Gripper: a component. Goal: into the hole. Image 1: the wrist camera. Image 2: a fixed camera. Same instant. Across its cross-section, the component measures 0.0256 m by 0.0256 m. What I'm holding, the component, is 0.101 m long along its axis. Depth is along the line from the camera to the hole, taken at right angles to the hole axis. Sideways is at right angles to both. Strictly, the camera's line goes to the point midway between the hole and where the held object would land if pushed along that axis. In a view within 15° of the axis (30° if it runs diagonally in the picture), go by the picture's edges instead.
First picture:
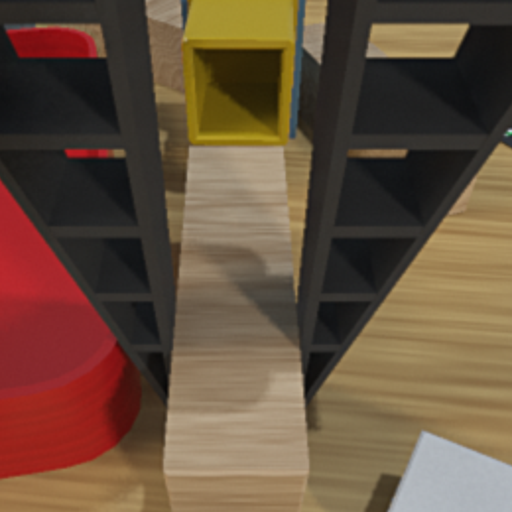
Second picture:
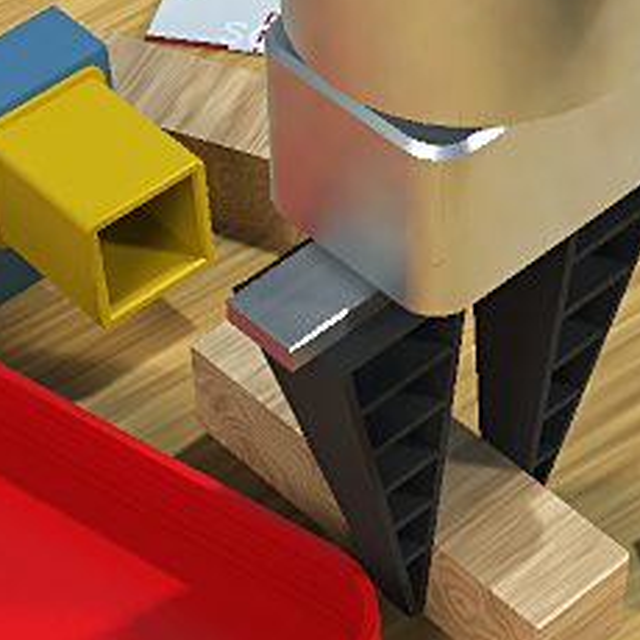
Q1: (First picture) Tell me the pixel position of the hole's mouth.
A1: [238, 96]
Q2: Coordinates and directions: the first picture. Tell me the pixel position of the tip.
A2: [236, 186]
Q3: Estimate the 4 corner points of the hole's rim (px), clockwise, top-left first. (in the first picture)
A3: [192, 49], [283, 50], [278, 138], [197, 137]
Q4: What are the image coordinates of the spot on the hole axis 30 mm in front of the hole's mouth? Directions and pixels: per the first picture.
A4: [233, 149]
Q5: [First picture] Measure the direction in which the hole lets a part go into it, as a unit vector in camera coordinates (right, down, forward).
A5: [0.04, -0.79, 0.61]
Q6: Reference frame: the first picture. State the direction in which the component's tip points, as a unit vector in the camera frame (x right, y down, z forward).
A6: [0.00, -0.81, 0.58]
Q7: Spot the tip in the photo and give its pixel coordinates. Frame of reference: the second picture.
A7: [236, 351]
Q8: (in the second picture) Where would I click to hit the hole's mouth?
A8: [153, 246]
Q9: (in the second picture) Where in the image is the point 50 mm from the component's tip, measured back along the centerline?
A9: [398, 482]
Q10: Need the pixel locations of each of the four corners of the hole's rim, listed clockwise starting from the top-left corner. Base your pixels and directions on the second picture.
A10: [99, 233], [194, 174], [204, 259], [113, 316]
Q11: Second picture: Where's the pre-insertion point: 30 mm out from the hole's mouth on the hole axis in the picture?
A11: [239, 318]
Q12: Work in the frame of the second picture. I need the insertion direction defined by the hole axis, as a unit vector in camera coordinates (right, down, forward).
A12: [-0.58, -0.55, 0.60]
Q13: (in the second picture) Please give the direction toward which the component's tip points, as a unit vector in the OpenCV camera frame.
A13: [-0.62, -0.55, 0.56]
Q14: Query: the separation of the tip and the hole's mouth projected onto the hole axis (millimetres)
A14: 26.6 mm
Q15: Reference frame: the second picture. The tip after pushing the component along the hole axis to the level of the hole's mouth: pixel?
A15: [161, 287]
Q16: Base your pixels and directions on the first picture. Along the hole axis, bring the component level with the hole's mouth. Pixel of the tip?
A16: [239, 138]
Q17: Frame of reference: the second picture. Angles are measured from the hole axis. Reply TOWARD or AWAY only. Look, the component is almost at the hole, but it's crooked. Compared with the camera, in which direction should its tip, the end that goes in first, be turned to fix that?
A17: AWAY
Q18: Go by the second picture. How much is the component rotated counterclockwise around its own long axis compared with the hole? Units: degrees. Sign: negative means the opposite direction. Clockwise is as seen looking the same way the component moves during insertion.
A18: -0.6
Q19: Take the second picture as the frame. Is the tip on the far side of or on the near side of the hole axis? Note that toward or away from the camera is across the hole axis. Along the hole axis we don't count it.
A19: Far side
